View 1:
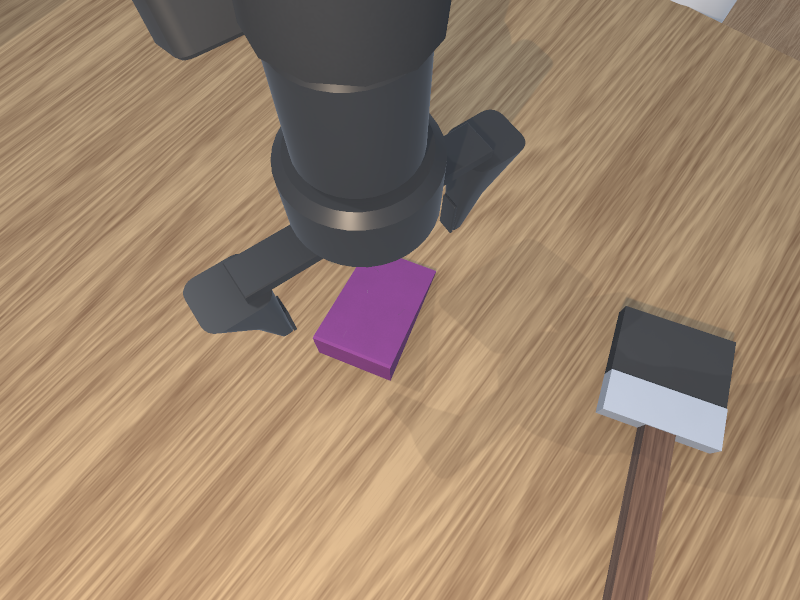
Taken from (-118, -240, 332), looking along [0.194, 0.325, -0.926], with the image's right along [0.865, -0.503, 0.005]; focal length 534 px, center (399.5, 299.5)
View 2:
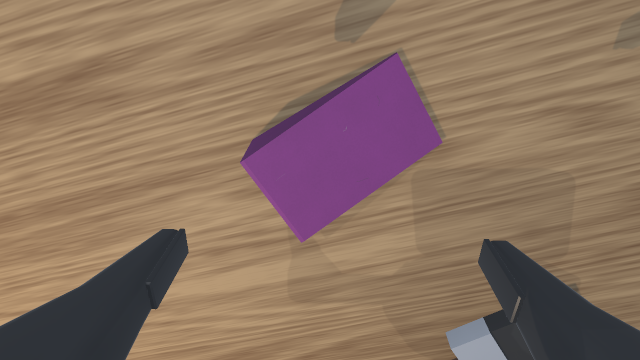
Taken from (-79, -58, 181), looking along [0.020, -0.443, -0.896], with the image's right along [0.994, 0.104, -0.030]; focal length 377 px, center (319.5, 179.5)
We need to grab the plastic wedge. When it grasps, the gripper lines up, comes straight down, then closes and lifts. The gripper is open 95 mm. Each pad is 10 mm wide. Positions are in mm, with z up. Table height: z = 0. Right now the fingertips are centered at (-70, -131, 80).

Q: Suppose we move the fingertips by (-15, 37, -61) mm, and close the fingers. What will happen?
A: The fingers miss it, and close on air.

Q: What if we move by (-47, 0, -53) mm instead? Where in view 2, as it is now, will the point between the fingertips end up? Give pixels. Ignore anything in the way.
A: (229, 163)

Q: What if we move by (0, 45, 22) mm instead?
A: (357, 139)

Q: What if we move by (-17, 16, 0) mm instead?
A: (284, 197)

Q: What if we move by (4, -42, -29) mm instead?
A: (330, 283)

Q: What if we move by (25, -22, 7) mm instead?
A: (400, 318)

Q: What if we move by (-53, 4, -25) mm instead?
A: (194, 181)

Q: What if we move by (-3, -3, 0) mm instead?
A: (322, 251)

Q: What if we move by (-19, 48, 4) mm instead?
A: (280, 95)
